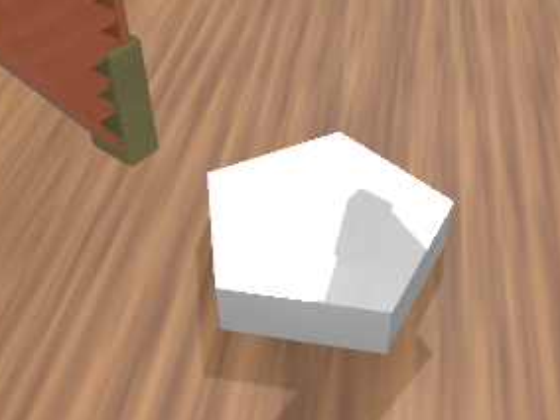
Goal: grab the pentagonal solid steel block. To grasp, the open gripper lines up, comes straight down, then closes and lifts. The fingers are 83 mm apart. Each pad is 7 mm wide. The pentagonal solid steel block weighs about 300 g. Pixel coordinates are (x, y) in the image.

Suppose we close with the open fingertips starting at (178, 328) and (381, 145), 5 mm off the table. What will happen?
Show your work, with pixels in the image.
Way in: clear.
The fingers overlap it by 10 mm from their tips.
Width at the pads: 55 mm
Once gripped, the pads press on it about 20° from head-on.
Weight: about 300 g
Center of mass: (320, 236), 10 mm horizontally from the middle of where it's gripped
The pads can hold that.
Answer: It's held firmly, and lifts cleanly.
